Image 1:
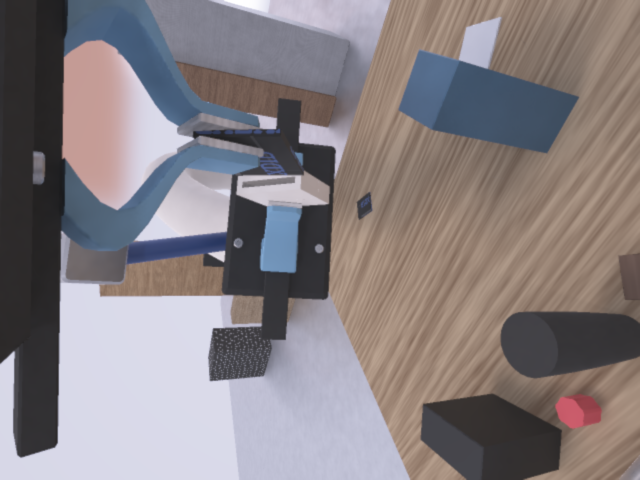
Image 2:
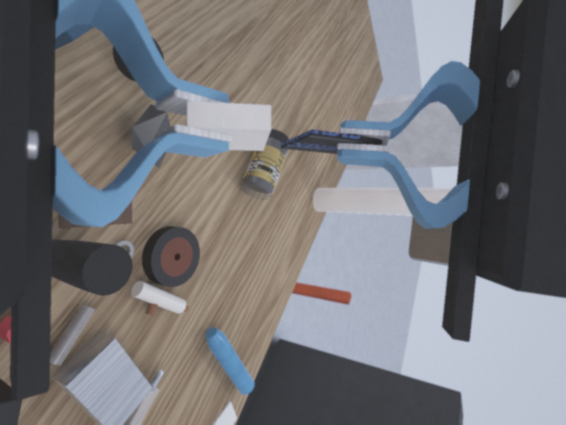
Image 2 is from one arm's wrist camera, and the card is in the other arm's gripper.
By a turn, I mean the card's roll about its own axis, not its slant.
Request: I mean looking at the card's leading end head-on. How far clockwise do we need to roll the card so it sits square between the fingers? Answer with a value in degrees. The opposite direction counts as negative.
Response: 2.3
